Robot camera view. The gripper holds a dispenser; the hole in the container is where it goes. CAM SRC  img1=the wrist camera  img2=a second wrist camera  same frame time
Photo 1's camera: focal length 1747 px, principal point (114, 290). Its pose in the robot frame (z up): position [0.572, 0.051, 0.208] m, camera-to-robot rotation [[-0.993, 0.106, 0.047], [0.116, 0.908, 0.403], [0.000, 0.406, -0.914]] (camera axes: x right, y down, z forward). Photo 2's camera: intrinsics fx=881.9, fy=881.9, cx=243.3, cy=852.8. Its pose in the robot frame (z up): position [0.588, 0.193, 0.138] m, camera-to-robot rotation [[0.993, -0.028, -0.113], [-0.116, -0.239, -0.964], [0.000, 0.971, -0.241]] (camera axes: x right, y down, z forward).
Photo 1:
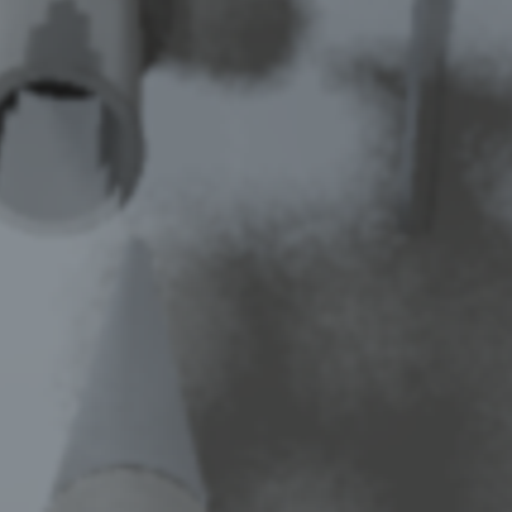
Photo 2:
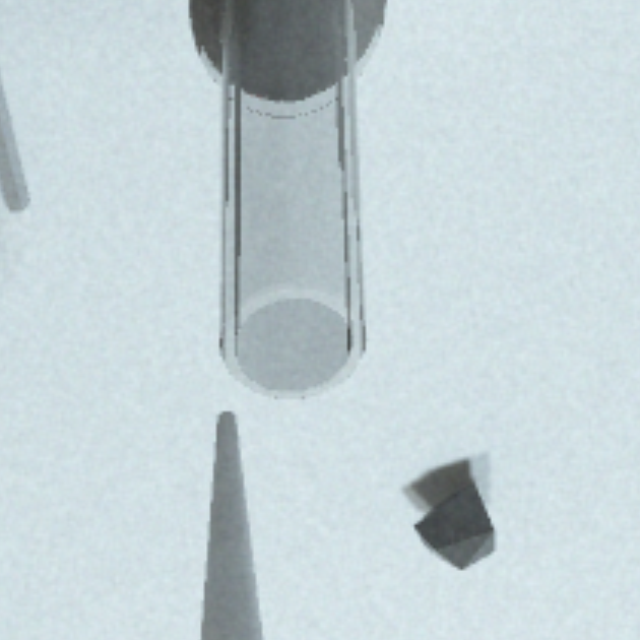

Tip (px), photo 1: (136, 248)
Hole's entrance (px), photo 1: (51, 152)
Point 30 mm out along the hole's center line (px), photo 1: (38, 281)
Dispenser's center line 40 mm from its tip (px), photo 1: (129, 464)
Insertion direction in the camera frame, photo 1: [0.00, -0.41, 0.91]
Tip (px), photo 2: (226, 417)
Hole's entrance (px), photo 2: (292, 348)
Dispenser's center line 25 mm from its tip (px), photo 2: (231, 623)
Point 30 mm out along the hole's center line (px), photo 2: (296, 570)
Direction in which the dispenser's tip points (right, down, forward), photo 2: [-0.02, -0.98, 0.21]
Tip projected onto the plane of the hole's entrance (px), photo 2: (227, 319)
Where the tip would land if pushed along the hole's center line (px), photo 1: (135, 194)
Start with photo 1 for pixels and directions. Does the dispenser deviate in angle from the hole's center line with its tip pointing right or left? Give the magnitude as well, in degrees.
Right, 1 degree
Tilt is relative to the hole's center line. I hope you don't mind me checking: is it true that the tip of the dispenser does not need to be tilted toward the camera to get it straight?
No
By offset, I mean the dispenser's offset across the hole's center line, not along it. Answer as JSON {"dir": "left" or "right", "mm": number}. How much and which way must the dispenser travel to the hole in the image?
{"dir": "left", "mm": 8.0}
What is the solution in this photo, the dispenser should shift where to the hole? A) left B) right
A
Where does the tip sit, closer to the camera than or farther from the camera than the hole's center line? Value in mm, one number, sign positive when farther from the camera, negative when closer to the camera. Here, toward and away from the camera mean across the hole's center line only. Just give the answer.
3.9
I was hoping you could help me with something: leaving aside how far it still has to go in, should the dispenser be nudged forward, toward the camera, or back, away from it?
forward
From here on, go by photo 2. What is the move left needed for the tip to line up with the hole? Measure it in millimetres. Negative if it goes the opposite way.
-7.7
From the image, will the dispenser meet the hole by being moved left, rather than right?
No
